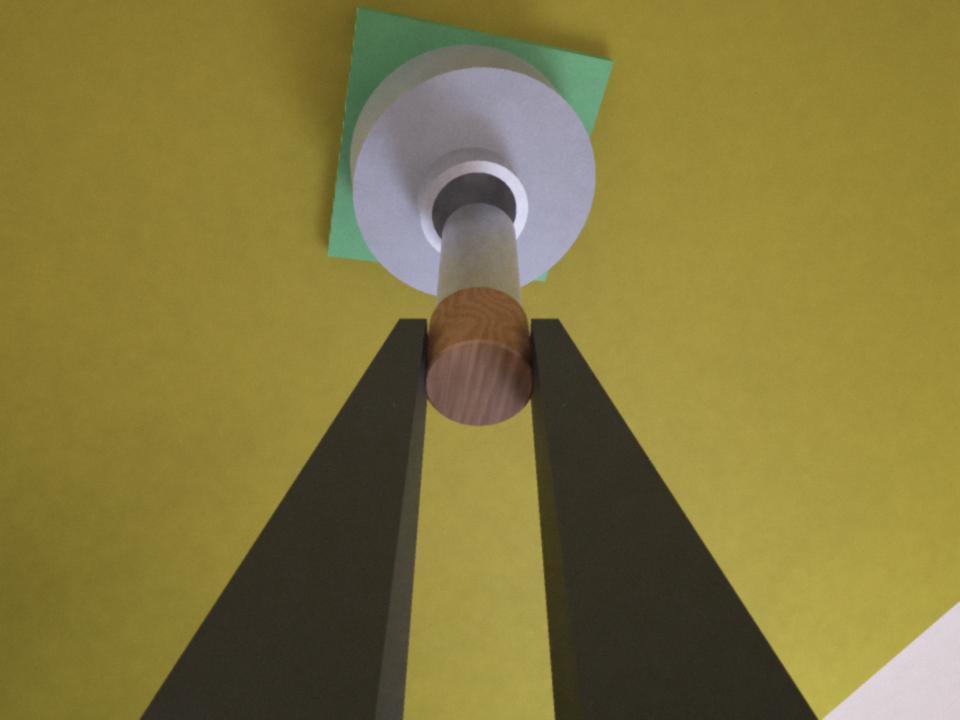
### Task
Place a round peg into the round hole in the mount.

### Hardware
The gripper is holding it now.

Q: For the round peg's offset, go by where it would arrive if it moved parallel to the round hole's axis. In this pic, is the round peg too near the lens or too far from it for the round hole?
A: Too far

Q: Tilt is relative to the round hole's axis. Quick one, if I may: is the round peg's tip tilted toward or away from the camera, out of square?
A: Away

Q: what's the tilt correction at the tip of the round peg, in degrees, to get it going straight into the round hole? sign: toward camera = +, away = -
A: +3.4°

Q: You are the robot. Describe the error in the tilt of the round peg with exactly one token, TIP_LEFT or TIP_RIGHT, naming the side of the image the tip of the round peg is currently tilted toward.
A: TIP_RIGHT
